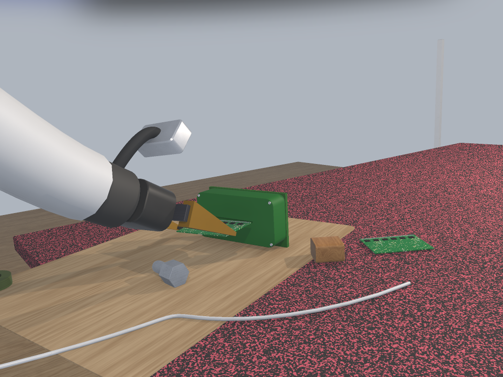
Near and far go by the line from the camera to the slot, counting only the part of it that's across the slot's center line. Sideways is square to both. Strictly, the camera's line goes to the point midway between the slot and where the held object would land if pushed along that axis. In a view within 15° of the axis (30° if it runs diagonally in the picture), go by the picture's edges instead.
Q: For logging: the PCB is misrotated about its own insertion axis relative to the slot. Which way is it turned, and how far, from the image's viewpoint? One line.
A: counterclockwise 3 degrees
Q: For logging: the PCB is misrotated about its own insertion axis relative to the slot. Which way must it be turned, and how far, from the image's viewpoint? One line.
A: clockwise 3 degrees
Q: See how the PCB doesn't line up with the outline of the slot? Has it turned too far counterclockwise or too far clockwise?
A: counterclockwise
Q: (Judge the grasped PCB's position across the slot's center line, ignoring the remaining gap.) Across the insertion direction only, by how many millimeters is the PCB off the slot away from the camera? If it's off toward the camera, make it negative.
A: -6.8 mm
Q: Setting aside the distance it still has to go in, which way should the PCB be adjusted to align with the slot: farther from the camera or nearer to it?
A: Farther
